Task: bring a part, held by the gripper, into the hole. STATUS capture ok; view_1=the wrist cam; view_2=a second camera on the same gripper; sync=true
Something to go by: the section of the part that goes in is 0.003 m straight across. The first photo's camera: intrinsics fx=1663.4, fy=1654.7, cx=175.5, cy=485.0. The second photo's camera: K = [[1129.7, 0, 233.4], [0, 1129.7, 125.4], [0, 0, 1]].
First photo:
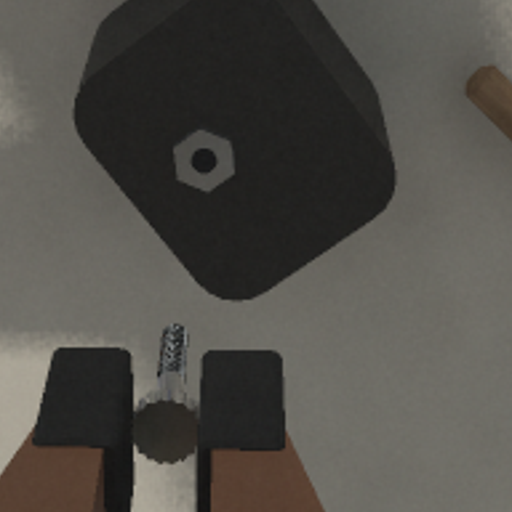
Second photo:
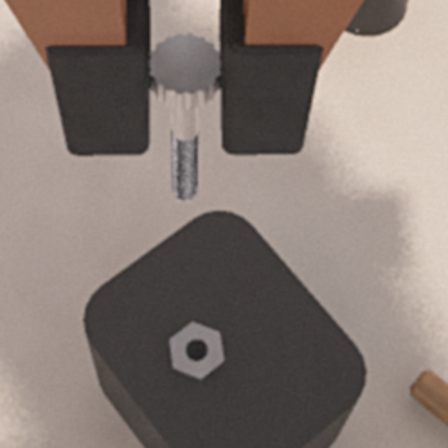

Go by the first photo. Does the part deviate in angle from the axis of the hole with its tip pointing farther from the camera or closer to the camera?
Farther
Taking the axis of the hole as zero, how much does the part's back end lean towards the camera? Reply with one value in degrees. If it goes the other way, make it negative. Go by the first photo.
3.6
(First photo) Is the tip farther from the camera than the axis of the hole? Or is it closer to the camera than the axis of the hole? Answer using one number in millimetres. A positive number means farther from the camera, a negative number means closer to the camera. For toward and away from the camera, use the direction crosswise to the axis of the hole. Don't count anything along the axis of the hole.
-0.9
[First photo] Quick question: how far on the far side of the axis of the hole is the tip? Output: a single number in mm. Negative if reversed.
-0.9
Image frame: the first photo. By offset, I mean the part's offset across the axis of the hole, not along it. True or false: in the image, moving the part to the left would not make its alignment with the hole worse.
False
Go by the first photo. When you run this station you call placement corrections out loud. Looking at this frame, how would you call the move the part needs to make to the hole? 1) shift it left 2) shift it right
2
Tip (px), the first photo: (175, 335)
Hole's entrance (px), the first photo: (203, 160)
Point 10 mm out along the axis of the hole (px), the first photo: (202, 184)
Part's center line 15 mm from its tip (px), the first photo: (170, 386)
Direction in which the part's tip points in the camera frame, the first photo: [0.03, -0.44, 0.90]
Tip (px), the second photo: (184, 190)
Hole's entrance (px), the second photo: (196, 350)
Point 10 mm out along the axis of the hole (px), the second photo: (197, 332)
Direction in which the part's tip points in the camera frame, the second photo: [-0.04, 0.51, 0.86]
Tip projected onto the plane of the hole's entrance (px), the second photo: (185, 344)
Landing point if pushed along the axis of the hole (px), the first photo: (191, 153)
